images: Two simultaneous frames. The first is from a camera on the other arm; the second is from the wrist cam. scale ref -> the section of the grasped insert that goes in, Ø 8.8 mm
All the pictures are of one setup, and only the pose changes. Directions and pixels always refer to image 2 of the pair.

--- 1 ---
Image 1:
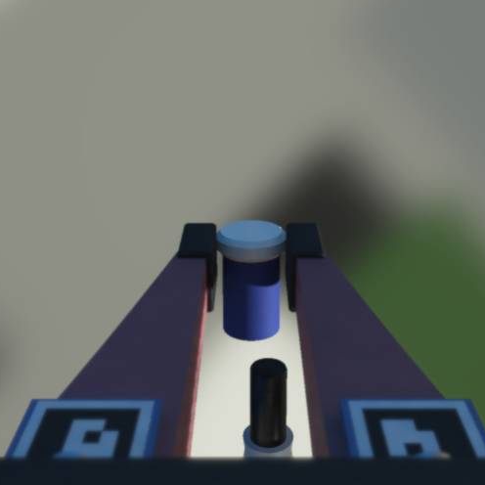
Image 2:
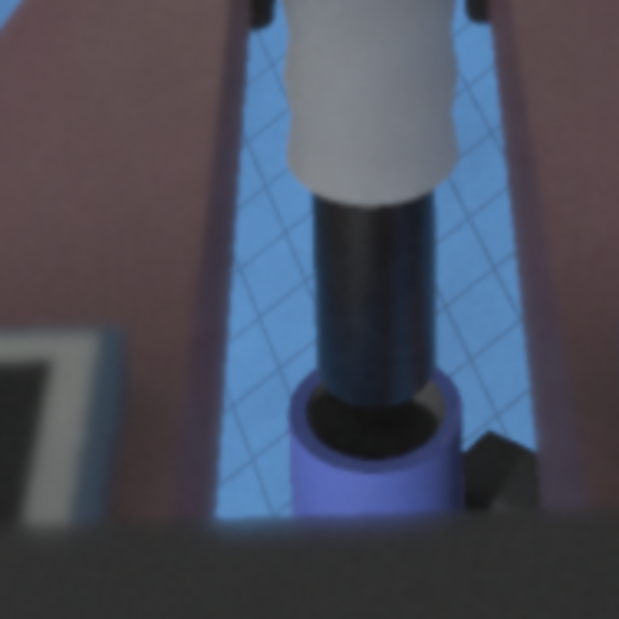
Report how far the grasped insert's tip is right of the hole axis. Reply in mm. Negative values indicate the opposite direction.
0
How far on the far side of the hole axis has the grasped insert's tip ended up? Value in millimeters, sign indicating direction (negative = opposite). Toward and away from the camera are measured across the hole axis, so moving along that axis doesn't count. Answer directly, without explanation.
-5
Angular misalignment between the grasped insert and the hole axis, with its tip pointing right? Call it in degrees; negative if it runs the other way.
0
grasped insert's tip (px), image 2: x=376, y=366
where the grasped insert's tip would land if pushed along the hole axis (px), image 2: x=378, y=461

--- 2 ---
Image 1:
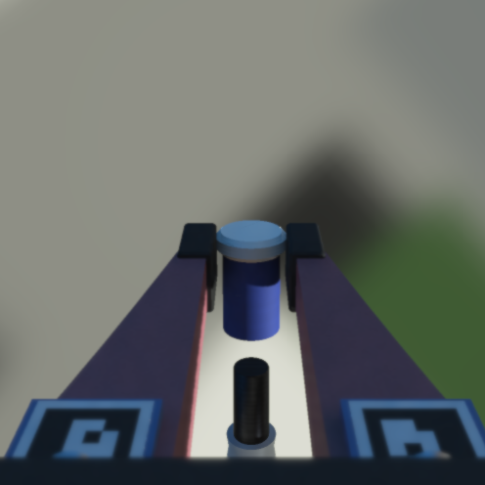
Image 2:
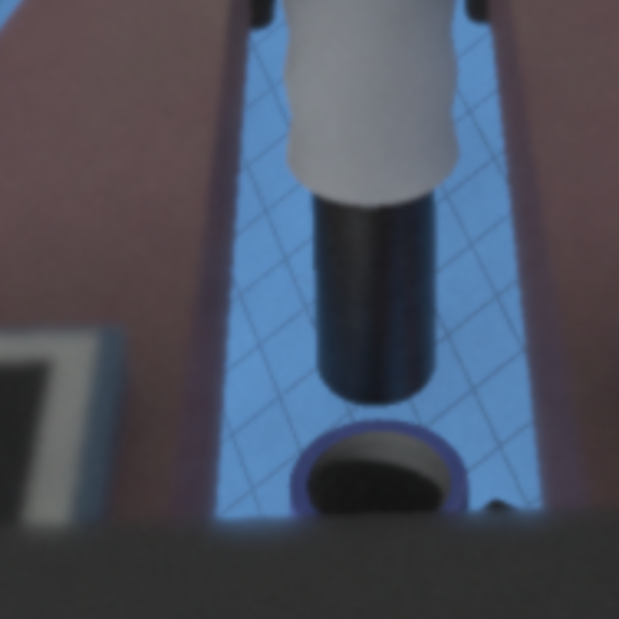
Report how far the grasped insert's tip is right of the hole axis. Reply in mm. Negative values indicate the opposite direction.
0
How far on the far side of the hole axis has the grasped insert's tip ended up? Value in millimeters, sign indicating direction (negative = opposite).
0
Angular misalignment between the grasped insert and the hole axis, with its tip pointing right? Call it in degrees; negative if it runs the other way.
0
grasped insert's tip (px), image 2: x=376, y=366
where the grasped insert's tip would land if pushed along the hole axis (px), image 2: x=378, y=483

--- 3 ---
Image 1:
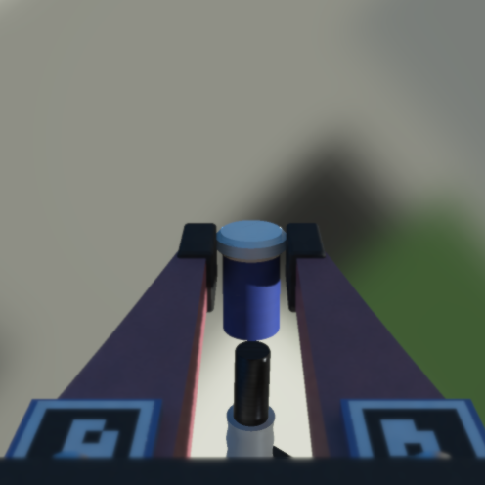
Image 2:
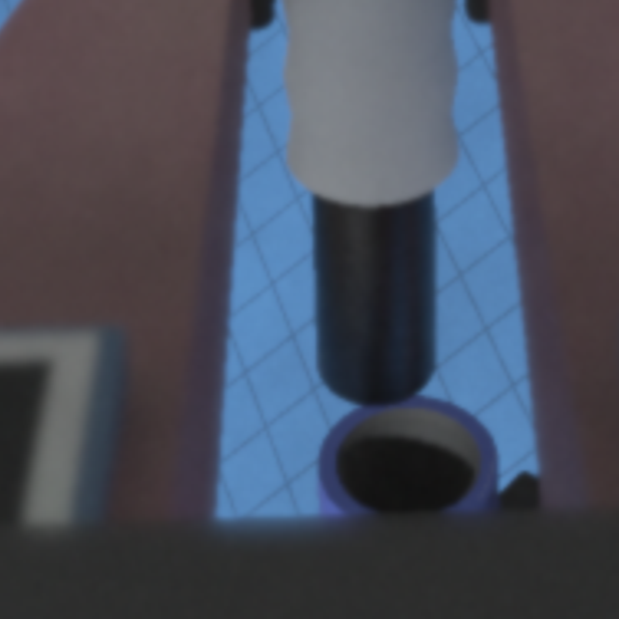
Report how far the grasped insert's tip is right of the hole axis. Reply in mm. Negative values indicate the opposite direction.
-2
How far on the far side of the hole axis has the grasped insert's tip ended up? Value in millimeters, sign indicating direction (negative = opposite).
1
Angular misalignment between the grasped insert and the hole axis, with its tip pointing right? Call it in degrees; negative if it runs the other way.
0
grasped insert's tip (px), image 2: x=376, y=366
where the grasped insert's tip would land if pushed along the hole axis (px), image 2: x=378, y=448
